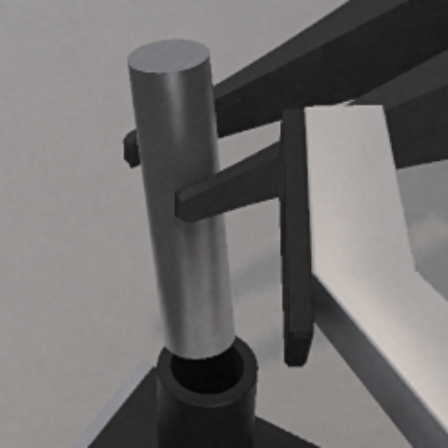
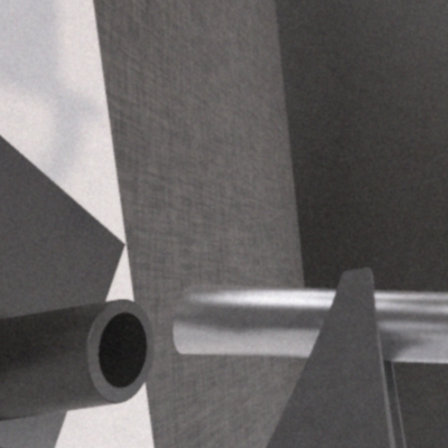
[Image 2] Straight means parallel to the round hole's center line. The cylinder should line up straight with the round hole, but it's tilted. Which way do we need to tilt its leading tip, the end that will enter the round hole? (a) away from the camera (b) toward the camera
a
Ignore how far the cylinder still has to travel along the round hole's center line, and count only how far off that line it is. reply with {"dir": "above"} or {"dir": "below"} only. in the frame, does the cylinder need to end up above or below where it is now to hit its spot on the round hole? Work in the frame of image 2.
{"dir": "below"}
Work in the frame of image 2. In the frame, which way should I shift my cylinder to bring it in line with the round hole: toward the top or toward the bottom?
bottom
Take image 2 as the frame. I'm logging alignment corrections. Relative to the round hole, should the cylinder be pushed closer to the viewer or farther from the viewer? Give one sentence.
It should be pushed closer to the viewer.
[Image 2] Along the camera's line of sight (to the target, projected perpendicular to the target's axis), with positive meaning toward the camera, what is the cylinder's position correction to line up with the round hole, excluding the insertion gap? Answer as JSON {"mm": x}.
{"mm": 2.3}
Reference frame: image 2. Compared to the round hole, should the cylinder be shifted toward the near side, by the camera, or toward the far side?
Toward the near side, 2.3 mm.
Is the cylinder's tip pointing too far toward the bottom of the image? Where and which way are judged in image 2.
No
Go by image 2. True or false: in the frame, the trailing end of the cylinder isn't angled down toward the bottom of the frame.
False
